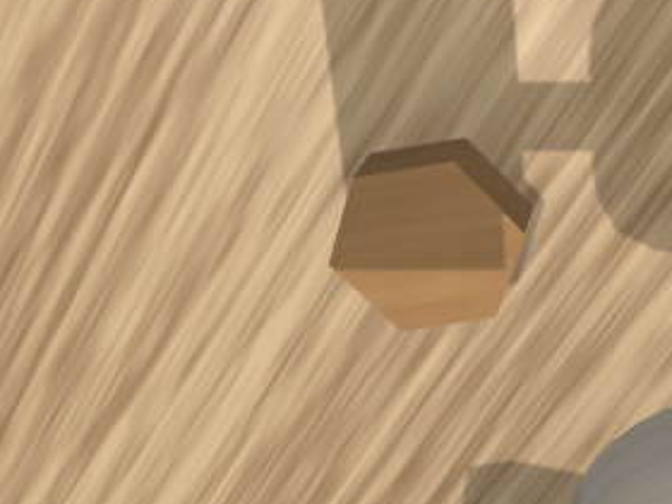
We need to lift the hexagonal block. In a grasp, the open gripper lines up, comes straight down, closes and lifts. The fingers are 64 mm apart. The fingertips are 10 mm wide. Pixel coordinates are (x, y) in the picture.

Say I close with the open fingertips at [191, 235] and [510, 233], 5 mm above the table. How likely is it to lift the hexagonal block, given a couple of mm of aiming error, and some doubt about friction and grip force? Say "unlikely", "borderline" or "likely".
unlikely
